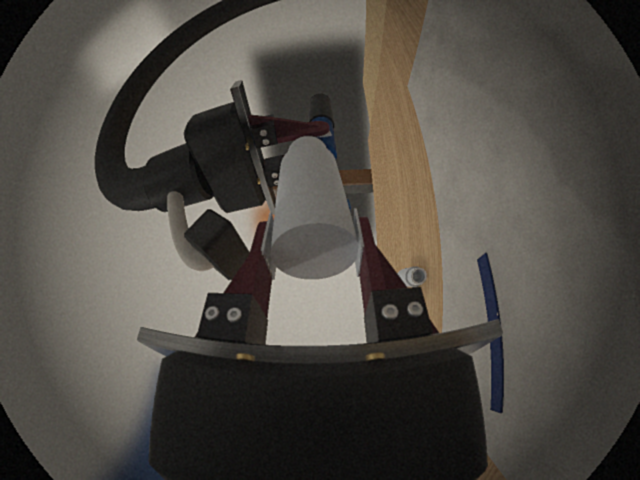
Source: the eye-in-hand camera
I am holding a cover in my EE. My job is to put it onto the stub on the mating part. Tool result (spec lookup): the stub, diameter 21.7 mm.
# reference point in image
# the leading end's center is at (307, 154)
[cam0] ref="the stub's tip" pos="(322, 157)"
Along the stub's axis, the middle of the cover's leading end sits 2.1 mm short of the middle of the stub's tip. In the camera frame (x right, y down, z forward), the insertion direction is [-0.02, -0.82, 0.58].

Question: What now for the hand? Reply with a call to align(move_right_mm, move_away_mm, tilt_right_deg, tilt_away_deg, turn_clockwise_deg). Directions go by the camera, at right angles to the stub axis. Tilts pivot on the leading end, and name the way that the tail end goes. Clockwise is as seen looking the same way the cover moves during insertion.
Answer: align(11.1, 4.4, -3, 7, 0)
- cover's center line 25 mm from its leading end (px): (308, 170)
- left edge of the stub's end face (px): (310, 157)
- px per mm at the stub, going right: 1.3
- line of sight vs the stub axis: 34°
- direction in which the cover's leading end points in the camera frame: [-0.08, -0.73, 0.67]
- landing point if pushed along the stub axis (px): (307, 152)
